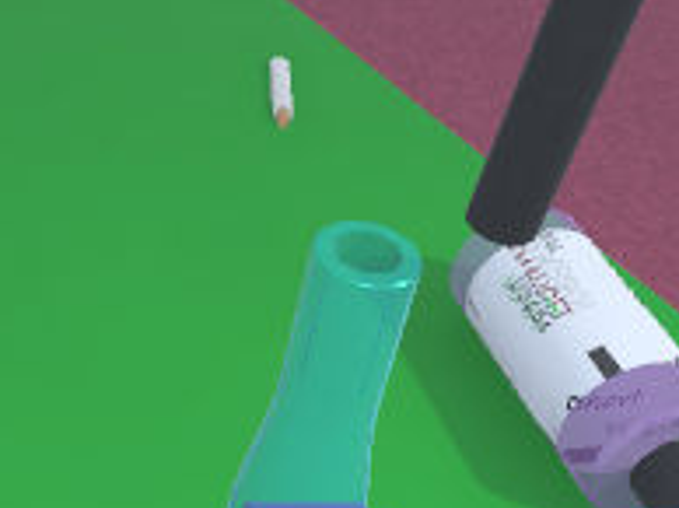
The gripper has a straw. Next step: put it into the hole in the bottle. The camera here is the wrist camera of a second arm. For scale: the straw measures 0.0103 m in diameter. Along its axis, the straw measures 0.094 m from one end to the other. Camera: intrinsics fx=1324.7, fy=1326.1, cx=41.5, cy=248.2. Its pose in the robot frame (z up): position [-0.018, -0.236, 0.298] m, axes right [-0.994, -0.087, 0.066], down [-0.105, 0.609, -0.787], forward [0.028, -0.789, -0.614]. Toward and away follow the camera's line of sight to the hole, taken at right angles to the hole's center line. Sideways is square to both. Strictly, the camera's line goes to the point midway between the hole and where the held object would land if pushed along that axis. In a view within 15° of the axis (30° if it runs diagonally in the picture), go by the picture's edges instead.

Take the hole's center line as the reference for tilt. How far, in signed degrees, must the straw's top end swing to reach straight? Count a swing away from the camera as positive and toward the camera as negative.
+5°
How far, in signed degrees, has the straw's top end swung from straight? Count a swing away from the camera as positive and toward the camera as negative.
-5°
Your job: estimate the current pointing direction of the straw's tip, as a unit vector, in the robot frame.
[0.02, -0.09, -1.00]
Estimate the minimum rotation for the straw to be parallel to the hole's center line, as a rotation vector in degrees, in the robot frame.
[5, 1, 0]
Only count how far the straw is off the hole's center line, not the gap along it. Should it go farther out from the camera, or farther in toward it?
Farther out from the camera, 14.1 mm.
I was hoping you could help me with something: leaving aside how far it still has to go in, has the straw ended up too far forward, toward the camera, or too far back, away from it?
forward
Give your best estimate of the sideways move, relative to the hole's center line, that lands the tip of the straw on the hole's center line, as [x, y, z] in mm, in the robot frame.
[12.5, -18.7, 0.0]
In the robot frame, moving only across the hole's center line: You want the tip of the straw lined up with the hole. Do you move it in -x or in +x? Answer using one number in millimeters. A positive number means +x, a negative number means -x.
12.5
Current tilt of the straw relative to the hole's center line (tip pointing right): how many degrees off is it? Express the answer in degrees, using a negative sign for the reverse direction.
-3
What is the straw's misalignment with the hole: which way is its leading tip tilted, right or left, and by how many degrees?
Left, 3 degrees
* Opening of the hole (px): (367,252)
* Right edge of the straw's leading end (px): (537,233)
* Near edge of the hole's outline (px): (360,271)
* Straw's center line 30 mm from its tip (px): (575,48)
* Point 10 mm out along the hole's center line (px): (381,203)
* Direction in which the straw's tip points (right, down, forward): [-0.08, 0.72, 0.69]
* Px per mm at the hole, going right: 6.2
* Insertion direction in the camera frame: [-0.07, 0.79, 0.61]
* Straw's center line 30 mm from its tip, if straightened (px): (566,36)
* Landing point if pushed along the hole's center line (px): (462,335)
